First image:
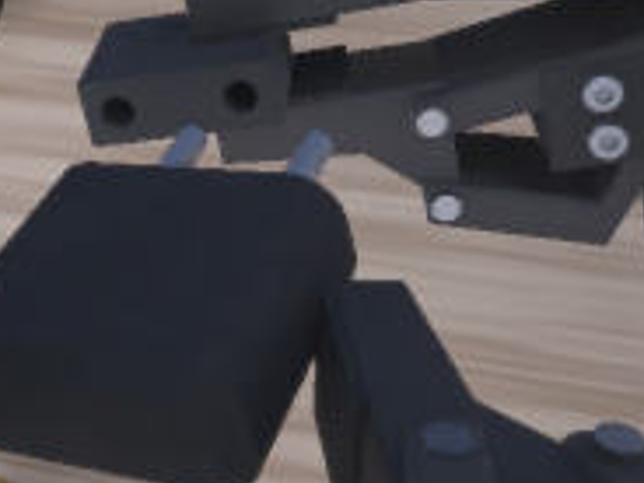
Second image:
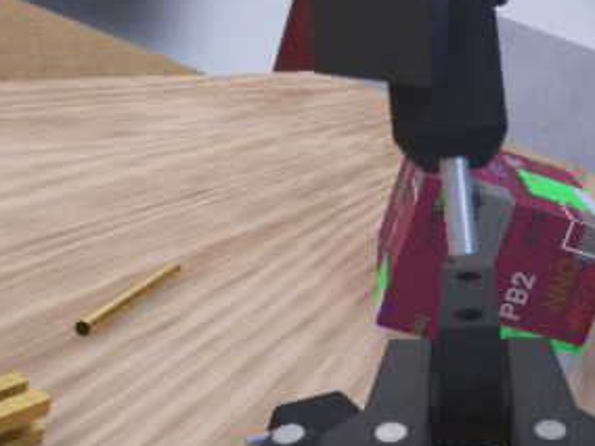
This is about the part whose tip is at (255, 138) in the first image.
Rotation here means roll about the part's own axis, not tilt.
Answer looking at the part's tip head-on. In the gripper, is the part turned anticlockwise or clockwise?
clockwise
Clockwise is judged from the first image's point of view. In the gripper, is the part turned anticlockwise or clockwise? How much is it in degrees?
18° anticlockwise
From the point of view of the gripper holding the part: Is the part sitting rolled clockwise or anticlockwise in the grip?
anticlockwise
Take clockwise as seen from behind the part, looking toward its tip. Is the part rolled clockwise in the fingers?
no
